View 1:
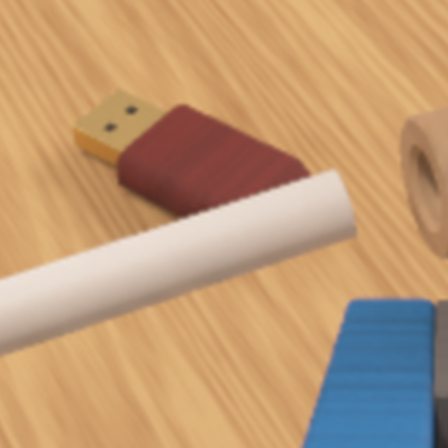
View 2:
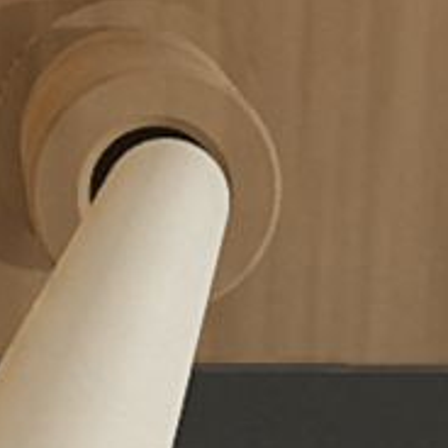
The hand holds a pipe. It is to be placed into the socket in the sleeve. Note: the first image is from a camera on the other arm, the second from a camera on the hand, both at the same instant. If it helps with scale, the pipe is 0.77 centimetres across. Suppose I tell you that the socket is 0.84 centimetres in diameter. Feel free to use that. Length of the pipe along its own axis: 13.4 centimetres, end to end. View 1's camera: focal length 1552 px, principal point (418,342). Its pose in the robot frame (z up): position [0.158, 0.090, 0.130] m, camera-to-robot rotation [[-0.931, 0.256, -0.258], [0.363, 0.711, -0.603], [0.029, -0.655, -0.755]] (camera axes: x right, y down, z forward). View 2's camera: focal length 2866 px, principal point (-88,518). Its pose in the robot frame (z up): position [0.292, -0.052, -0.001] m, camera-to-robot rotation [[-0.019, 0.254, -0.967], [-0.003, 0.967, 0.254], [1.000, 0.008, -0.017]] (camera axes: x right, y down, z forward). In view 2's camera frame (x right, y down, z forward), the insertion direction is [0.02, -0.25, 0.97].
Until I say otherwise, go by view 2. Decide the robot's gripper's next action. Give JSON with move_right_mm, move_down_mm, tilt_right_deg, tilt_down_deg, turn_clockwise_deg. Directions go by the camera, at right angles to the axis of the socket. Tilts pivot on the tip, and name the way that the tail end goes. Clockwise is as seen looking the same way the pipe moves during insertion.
{"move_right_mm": -0.1, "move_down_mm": 0.8, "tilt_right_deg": 7, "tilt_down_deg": 0, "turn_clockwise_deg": 0}
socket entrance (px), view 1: (424,189)
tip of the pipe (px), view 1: (344,203)
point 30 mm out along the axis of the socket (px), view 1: (160,254)
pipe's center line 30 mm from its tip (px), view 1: (79,292)
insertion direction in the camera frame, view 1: [0.93, -0.26, 0.26]
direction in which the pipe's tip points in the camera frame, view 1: [0.93, -0.33, 0.16]
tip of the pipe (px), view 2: (165,201)
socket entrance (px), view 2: (154,192)
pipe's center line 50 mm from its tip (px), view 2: (104,356)
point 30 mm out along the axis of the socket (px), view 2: (189,272)
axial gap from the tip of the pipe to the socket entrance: 9.1 mm
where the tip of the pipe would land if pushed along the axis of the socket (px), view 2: (156,180)
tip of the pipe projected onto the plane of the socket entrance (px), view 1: (422,184)
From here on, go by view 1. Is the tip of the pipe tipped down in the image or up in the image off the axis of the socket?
up
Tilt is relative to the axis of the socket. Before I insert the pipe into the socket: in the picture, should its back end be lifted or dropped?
Lifted
